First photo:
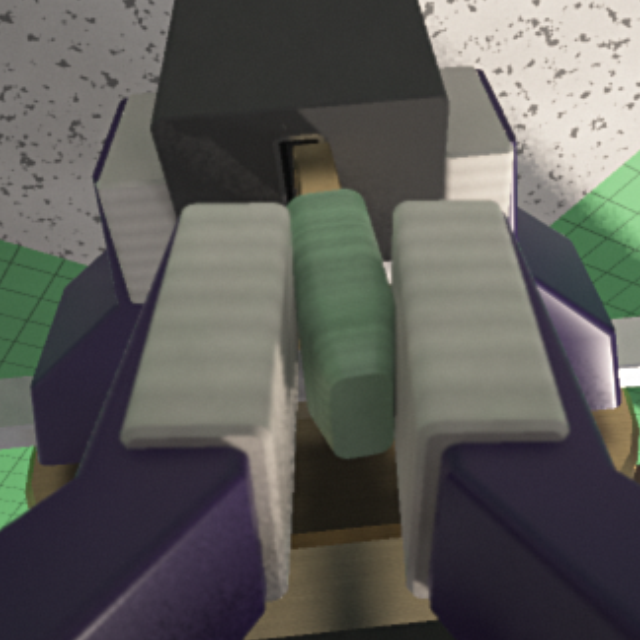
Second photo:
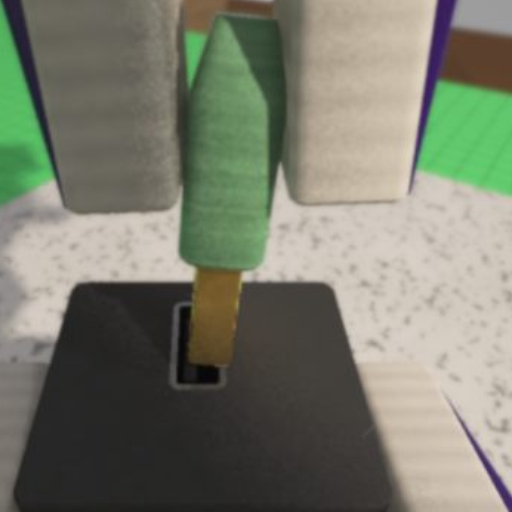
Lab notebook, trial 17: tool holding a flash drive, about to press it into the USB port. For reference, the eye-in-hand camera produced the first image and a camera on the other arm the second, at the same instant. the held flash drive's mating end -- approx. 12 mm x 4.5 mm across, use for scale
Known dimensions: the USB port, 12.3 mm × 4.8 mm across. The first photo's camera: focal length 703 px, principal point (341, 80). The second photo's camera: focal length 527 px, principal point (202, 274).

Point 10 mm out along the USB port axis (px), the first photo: (306, 240)
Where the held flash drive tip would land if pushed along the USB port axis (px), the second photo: (209, 343)
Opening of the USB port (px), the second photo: (198, 342)
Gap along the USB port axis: 1.6 mm
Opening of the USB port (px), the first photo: (302, 175)
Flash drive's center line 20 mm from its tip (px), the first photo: (338, 302)
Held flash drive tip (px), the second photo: (209, 334)
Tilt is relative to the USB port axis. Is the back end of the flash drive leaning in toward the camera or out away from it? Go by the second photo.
away
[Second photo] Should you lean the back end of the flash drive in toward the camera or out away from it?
toward
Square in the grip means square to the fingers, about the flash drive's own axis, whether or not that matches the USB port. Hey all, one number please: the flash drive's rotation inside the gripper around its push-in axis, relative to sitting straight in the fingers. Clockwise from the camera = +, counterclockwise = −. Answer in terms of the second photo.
-2°
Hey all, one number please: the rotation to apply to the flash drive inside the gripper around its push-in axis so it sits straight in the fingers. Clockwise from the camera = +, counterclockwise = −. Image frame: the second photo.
2°
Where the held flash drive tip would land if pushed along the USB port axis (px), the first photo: (313, 175)
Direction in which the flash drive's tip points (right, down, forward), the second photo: [-0.09, 0.89, 0.46]
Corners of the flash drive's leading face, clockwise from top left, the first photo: (291, 145), (329, 140), (334, 221), (299, 226)
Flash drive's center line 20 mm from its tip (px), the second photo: (228, 162)
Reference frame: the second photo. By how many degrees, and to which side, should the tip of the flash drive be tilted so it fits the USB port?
5° to the right
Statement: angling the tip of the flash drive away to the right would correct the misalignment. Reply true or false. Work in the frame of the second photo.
true
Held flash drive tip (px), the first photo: (313, 184)
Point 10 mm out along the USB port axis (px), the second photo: (197, 276)
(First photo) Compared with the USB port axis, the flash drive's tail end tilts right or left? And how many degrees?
5° right
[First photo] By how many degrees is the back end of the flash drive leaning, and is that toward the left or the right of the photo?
5°, toward the right.
